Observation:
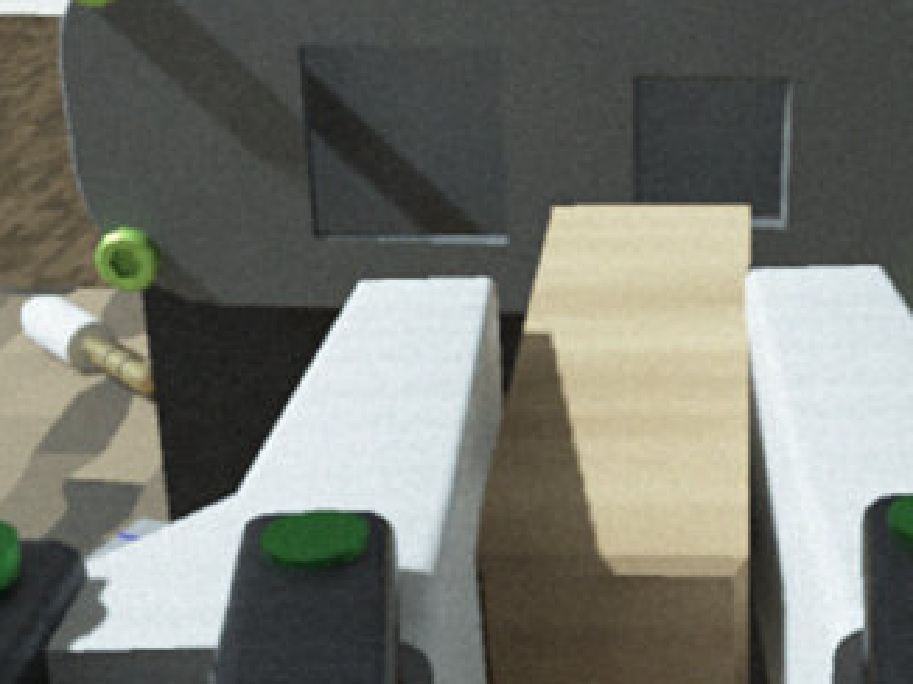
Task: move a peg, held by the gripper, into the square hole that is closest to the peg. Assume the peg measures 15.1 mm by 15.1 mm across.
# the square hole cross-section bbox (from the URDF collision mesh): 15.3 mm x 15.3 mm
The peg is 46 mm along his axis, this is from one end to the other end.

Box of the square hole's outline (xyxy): [637, 79, 786, 223]
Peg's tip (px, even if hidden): (654, 287)
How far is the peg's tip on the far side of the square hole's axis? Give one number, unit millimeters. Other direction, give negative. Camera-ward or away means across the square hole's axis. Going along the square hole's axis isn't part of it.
-0.9
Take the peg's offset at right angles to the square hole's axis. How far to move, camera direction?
0.9 mm away from the camera.
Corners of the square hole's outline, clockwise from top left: (637, 79), (786, 81), (781, 223), (637, 220)
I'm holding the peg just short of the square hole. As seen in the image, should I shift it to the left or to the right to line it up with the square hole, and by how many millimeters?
To the right, 3.0 mm
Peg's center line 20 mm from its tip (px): (639, 422)
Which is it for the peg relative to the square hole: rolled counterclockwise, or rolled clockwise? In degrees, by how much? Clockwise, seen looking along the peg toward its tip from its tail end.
1° counterclockwise
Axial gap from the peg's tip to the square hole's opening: 43.5 mm
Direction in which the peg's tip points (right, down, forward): [0.07, -0.49, 0.87]
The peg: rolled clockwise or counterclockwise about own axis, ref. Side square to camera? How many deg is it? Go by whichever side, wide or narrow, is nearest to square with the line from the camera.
7° counterclockwise
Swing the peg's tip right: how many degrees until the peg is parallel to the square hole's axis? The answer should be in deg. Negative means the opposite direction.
+2
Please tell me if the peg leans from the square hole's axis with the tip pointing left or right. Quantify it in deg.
2° left
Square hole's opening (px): (710, 152)
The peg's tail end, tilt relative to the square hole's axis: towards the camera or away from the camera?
Away
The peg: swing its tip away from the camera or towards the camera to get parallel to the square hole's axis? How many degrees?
7° away
